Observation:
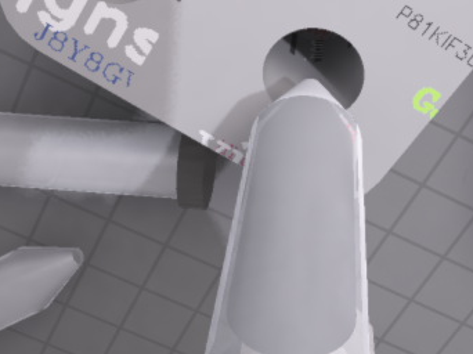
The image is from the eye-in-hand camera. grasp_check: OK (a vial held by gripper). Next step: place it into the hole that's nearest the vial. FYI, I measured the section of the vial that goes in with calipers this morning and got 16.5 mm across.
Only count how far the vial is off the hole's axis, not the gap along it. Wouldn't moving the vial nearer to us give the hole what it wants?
Yes
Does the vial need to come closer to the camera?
Yes.
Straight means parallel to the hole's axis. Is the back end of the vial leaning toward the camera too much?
No
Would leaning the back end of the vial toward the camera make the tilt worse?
No
